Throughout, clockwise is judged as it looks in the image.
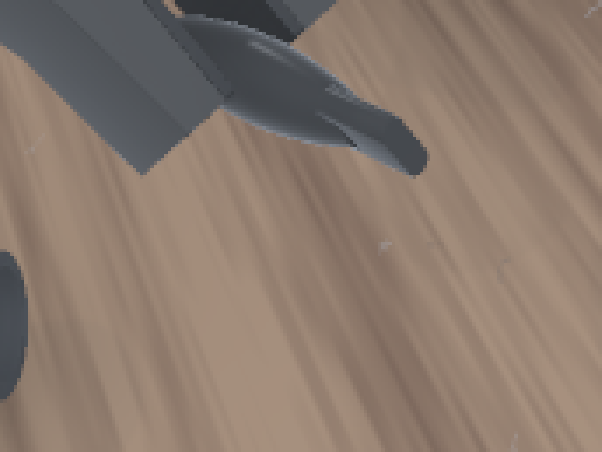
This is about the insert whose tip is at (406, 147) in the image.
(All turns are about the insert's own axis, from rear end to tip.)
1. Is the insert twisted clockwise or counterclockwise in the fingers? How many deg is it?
19° counterclockwise
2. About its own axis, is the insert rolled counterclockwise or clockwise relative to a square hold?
Counterclockwise
